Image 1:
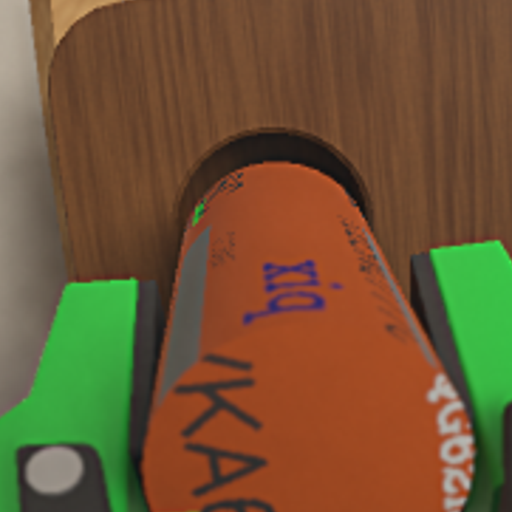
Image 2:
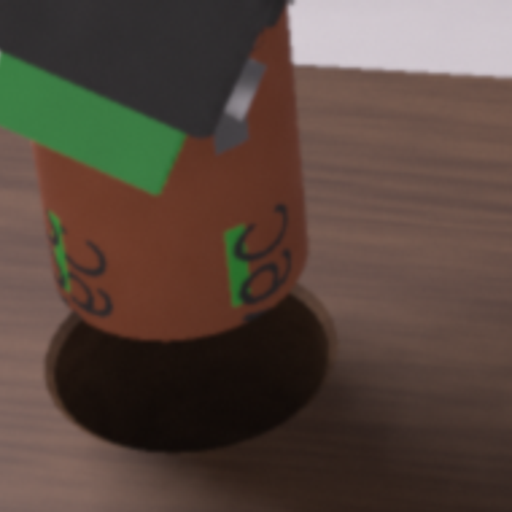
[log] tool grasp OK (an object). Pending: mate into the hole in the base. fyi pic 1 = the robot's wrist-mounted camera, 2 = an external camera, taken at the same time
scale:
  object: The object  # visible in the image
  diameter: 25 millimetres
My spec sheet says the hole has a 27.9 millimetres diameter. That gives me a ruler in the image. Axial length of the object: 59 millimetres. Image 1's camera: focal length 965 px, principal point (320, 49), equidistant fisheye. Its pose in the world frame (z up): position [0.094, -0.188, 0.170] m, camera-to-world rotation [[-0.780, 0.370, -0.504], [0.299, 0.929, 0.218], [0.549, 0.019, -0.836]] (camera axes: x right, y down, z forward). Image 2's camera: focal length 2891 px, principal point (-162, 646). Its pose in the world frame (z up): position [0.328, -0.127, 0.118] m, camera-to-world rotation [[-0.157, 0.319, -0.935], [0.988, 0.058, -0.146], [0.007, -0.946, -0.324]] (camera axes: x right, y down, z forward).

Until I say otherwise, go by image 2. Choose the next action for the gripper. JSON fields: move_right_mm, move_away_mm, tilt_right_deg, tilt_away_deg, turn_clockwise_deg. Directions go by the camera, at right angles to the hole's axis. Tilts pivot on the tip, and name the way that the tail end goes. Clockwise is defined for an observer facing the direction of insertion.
{"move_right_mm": -0.3, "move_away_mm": 0.1, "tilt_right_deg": 0, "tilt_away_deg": 0, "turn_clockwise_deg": 0}
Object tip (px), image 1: (276, 254)
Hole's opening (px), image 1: (272, 227)
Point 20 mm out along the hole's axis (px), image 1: (278, 269)
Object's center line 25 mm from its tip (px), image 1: (286, 320)
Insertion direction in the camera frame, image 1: [-0.09, -0.08, 0.99]
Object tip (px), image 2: (180, 257)
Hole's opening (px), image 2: (189, 354)
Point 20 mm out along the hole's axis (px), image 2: (169, 195)
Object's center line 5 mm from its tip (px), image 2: (174, 216)
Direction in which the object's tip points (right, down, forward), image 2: [0.18, 0.69, 0.70]
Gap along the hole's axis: 12.6 mm
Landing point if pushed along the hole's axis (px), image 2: (192, 354)
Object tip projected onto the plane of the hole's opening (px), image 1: (272, 229)
